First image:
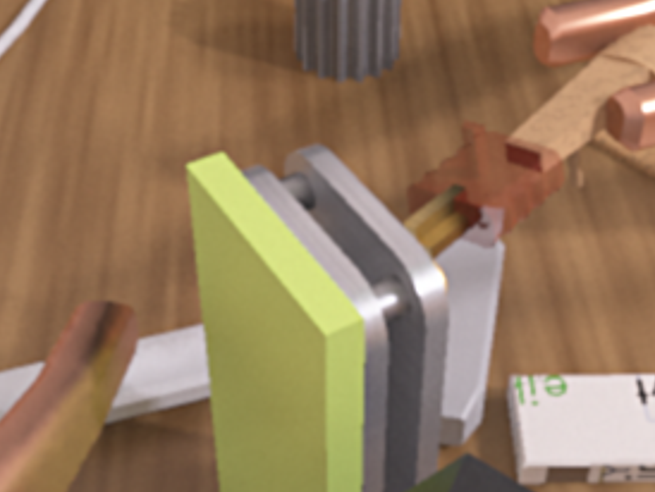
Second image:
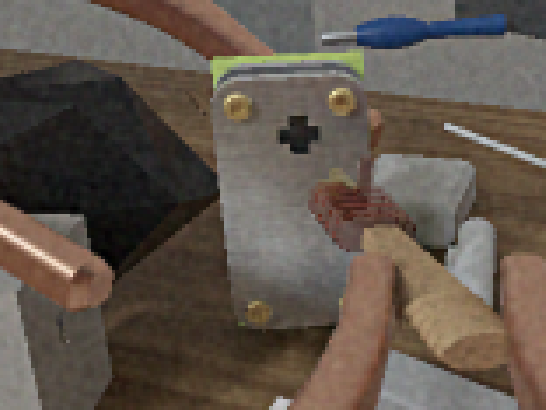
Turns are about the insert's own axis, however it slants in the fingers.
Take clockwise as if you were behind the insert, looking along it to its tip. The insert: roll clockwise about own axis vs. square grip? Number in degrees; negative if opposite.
12
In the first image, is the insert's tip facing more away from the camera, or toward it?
Toward
